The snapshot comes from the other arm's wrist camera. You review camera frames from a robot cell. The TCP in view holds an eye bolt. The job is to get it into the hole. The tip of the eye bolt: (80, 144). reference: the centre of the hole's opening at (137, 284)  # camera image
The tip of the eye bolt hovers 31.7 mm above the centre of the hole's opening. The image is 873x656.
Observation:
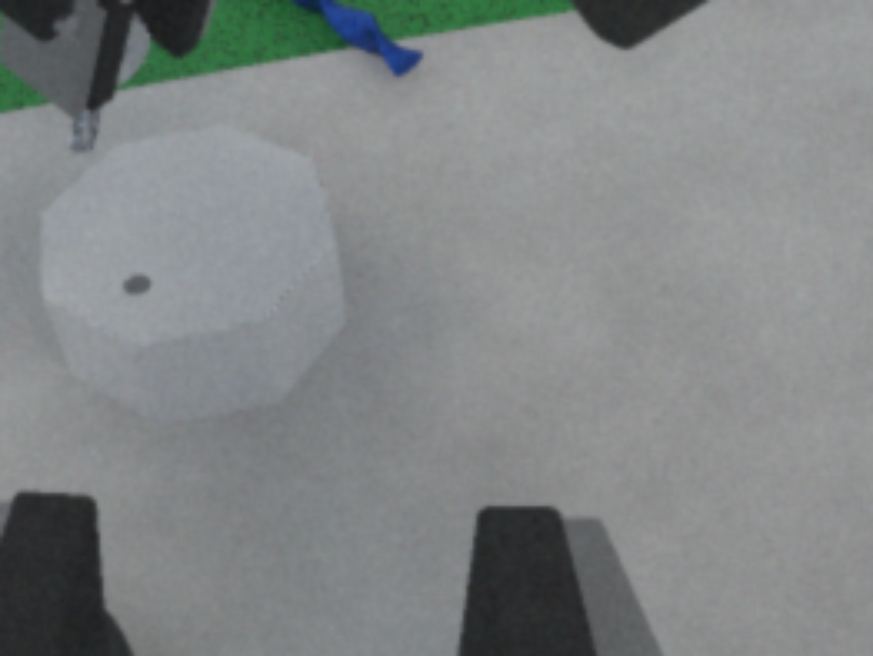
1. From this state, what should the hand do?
Tilt the eye bolt's rear end 20° to the left and 9° further from the camera, pivoting on its bottom. Move the eye bolt 3.1 mm to the right and 13.7 mm nearer to the camera. Then guide it straight in.
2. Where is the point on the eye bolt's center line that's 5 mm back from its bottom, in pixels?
(84, 128)
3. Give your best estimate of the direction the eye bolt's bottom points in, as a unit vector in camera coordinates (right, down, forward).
[-0.26, 0.66, 0.70]
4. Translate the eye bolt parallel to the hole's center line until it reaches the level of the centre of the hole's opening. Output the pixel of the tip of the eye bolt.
(112, 247)
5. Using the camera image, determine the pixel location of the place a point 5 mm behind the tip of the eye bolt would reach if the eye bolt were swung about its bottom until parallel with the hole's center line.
(75, 127)
